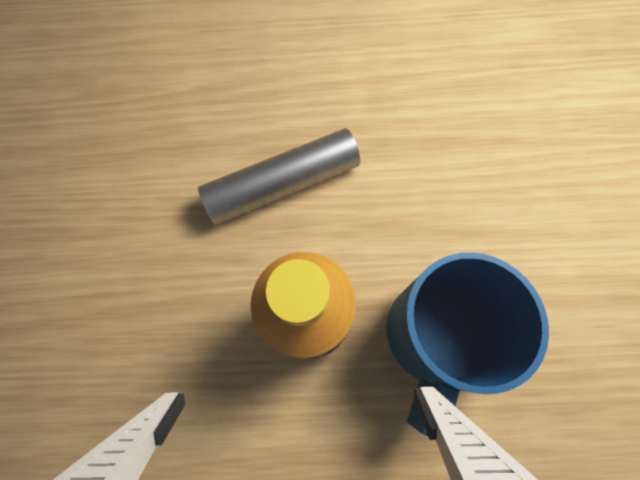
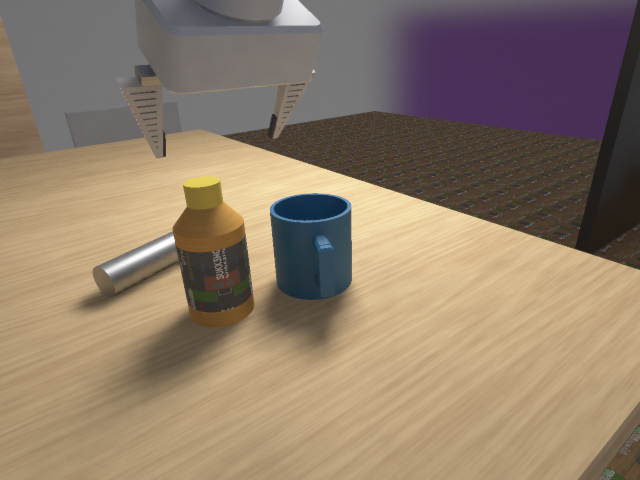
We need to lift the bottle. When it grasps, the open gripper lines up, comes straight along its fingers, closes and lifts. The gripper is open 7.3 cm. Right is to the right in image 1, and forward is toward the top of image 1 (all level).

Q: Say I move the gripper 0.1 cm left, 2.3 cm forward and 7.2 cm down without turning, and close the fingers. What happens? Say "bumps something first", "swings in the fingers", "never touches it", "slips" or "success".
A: slips

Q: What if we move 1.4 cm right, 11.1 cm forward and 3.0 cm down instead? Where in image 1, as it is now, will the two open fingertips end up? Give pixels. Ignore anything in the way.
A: [261, 147] and [410, 142]

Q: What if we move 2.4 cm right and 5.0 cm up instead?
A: [215, 422] and [601, 414]

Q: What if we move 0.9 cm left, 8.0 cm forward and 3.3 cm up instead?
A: [145, 123] and [386, 115]
